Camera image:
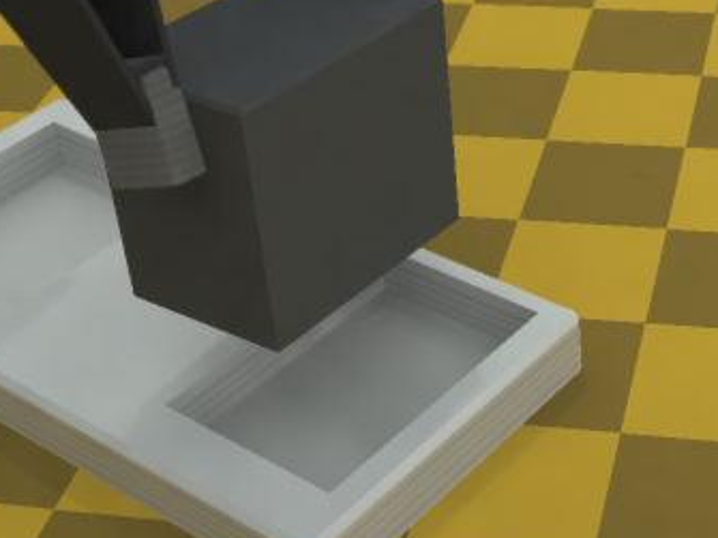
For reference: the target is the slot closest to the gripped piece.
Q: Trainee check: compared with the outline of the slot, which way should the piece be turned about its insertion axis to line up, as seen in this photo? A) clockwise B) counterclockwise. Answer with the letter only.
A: A

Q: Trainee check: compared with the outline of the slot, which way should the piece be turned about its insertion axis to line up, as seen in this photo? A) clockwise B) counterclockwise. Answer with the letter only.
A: A

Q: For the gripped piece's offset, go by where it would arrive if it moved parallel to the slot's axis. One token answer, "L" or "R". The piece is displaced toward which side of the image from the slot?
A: L

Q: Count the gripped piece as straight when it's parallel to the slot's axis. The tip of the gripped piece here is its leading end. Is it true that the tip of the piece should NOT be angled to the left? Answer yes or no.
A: yes

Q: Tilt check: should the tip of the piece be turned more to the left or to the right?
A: right

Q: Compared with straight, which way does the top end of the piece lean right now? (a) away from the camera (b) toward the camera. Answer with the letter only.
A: a

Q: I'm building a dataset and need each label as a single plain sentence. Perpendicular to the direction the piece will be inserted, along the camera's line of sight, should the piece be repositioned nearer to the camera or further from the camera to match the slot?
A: It should be repositioned nearer to the camera.

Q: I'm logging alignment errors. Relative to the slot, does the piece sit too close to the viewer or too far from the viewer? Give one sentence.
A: It sits too far from the viewer.
